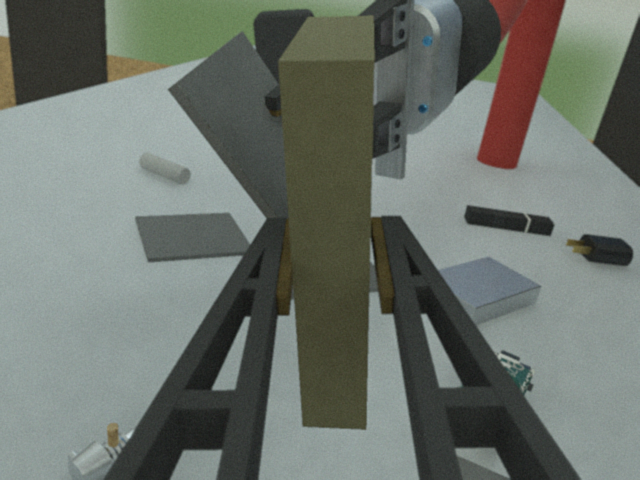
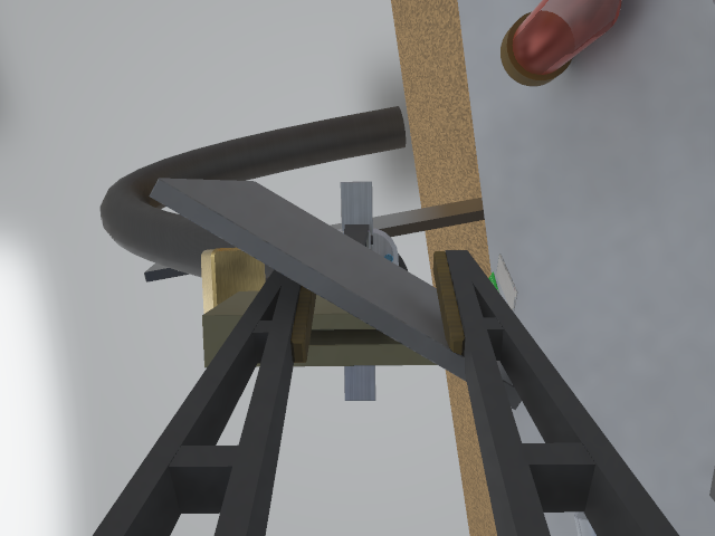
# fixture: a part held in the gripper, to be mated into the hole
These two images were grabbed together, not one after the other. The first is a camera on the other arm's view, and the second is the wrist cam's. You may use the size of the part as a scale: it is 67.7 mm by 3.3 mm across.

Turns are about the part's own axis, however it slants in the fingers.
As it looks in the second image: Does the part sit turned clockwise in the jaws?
Yes

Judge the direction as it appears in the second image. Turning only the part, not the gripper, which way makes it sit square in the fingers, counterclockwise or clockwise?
Counterclockwise

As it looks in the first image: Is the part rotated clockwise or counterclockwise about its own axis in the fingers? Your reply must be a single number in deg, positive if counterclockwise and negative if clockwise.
32

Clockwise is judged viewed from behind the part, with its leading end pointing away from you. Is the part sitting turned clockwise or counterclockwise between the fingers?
Clockwise
